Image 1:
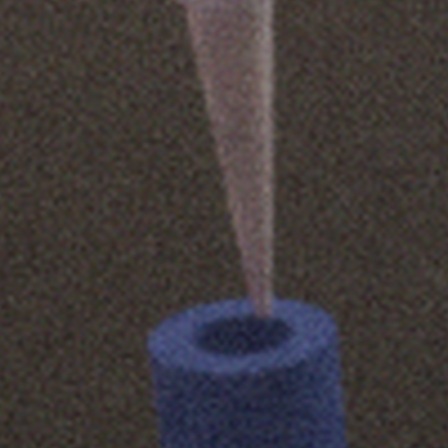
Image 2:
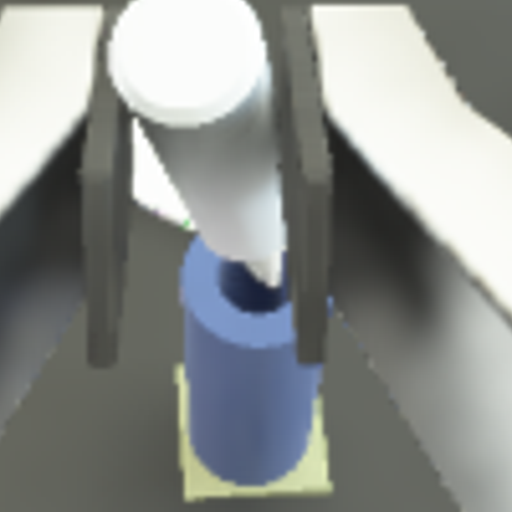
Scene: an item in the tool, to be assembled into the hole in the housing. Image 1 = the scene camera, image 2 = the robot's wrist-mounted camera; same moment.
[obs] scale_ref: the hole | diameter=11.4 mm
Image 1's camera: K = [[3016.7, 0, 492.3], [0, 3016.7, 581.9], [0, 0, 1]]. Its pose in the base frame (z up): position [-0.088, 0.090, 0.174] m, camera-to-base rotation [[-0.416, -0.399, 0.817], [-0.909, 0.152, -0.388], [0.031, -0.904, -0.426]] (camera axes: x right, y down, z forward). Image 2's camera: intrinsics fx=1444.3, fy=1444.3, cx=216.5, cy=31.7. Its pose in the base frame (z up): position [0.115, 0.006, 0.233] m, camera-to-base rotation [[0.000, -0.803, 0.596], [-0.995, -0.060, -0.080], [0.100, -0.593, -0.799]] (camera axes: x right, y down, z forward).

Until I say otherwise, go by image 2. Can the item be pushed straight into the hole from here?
No. Swing the item's back end 5 degrees right and 17 degrees away from the camera, pivoting on its tip. Shift the item 0.002 m left and 0.002 m away from the camera. Then push it straight in.
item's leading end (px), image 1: (262, 313)
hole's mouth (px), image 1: (242, 334)
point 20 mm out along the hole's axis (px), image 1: (225, 162)
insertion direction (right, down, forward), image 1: [0.05, 0.88, 0.47]
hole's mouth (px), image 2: (258, 276)
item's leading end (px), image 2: (272, 280)
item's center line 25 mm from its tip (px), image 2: (258, 243)
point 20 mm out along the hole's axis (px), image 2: (262, 203)
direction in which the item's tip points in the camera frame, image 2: [0.10, 0.34, 0.94]
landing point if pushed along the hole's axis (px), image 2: (271, 290)
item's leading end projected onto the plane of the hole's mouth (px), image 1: (265, 338)
